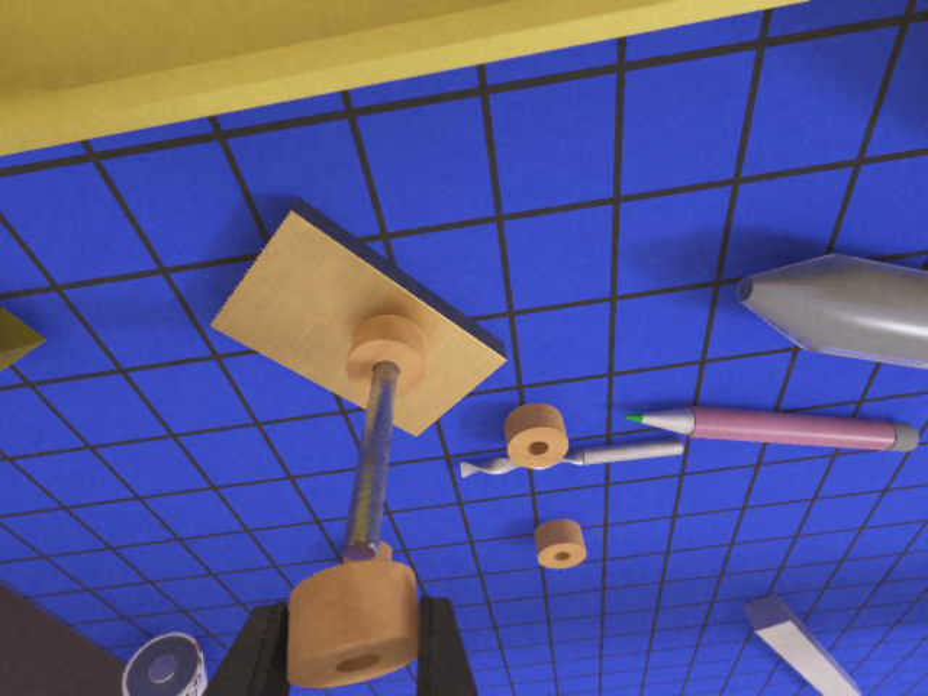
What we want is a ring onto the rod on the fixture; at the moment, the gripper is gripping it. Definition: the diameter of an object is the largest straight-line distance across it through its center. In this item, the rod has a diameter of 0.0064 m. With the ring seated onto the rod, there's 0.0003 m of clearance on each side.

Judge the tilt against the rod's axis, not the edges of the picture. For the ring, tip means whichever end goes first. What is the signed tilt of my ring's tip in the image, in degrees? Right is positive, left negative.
-12°
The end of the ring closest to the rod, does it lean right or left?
It leans left.
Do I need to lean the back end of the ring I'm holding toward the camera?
Yes.
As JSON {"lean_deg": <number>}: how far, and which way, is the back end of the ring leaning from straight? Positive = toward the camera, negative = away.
{"lean_deg": -4}
